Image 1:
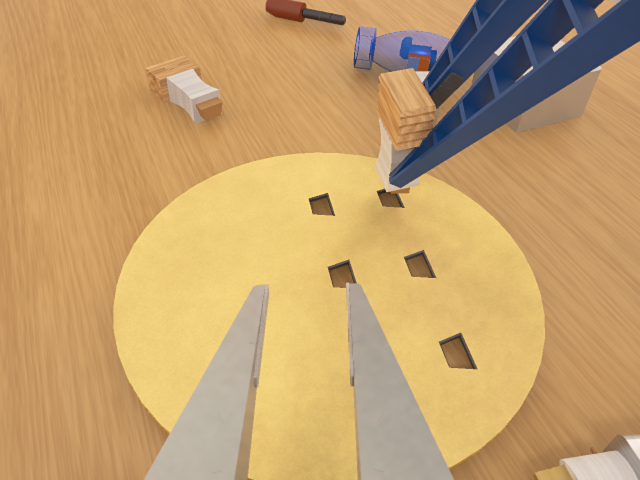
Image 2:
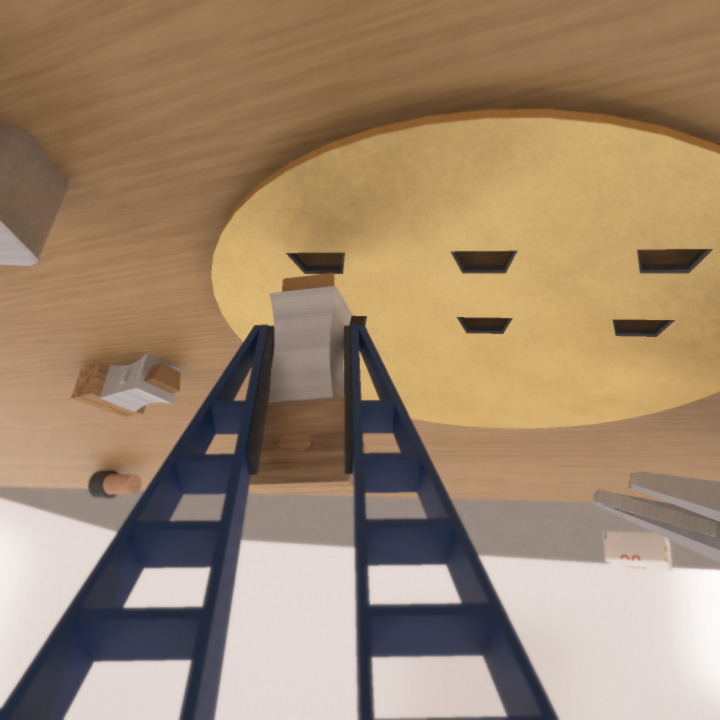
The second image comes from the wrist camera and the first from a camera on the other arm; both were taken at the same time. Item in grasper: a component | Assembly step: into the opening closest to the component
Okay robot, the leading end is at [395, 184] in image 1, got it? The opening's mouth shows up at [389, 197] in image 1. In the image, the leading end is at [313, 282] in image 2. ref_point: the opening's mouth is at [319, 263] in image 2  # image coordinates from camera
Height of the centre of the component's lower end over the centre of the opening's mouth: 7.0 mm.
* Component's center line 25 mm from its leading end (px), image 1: [401, 141]
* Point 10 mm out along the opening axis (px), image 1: [392, 179]
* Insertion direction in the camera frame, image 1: [-0.03, 0.70, 0.71]
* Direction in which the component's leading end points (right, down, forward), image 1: [0.02, 0.62, 0.79]
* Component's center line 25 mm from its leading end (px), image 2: [308, 378]
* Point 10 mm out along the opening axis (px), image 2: [313, 297]
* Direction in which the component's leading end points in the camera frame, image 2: [0.01, -0.93, 0.37]
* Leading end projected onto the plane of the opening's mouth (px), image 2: [317, 258]
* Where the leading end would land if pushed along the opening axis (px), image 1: [393, 197]

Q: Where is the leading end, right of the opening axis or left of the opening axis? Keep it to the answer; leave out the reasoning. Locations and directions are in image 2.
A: Left

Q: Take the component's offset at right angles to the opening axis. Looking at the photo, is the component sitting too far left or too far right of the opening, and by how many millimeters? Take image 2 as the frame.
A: Too far left, 0.7 mm

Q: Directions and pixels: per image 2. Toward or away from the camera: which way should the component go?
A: Away from the camera

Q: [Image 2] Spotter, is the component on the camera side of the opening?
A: Yes

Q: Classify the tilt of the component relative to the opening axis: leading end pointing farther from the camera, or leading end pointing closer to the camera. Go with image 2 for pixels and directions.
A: Closer

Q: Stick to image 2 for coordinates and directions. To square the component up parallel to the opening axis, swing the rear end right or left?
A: Left

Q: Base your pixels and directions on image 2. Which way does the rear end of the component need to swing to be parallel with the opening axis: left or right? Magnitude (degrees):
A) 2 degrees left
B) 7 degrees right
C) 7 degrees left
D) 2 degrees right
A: C
